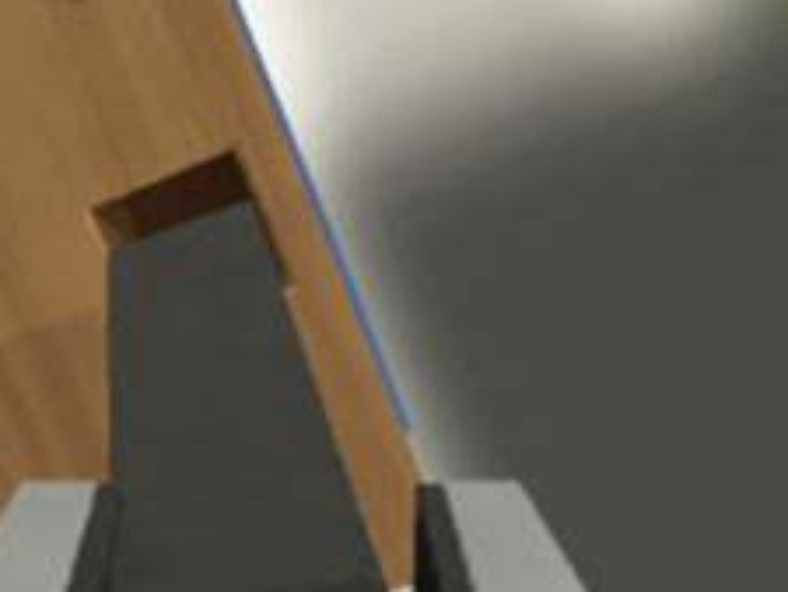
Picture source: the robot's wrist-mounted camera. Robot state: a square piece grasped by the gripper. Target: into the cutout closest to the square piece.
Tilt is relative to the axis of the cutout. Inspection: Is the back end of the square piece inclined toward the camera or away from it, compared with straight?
The back end is inclined 2.7° toward the camera.

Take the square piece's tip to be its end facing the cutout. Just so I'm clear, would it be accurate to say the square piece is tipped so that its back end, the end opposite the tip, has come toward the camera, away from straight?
Yes

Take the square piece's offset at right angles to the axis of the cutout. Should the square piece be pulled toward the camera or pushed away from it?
pushed

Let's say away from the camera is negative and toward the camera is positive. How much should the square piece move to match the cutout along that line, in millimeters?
-2.7 mm

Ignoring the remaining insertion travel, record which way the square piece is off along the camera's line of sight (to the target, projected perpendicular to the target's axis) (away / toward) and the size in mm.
Toward, 2.7 mm

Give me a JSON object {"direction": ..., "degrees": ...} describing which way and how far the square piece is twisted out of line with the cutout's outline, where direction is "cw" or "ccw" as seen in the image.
{"direction": "cw", "degrees": 3.0}

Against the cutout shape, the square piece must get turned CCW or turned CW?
CCW
